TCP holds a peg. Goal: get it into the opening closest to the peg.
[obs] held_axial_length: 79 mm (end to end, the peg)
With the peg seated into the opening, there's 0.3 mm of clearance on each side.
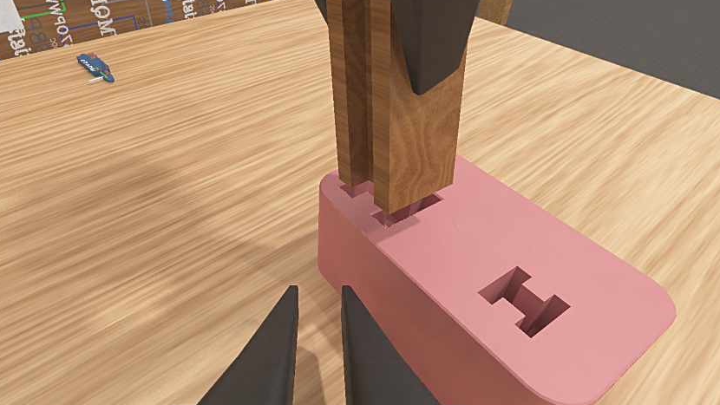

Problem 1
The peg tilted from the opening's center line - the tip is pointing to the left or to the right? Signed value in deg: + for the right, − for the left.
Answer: 7

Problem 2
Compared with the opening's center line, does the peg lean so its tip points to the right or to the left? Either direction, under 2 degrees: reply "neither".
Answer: right

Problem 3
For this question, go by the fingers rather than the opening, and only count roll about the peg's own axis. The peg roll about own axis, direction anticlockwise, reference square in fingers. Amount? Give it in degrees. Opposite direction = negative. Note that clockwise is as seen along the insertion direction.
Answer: 0

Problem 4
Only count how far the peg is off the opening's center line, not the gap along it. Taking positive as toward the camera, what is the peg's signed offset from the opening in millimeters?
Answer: +12 mm

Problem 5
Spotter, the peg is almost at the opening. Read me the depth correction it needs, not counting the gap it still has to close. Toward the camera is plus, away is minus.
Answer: -12 mm

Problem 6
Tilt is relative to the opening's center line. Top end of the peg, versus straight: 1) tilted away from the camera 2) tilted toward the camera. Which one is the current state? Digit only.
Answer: 1

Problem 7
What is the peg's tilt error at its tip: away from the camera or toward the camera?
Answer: The tip is off by 5° toward the camera.

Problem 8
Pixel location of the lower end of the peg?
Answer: (394, 181)

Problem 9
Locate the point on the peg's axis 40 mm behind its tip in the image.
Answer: (396, 61)

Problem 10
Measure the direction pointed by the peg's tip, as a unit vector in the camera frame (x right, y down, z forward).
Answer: [0.08, 0.80, 0.60]

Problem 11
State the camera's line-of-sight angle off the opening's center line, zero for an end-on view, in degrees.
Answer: 52 degrees

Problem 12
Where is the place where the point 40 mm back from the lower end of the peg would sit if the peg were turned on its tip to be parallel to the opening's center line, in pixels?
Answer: (413, 66)

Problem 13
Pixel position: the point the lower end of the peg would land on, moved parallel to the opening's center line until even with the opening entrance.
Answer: (388, 213)

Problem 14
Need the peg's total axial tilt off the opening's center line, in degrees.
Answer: 9 degrees
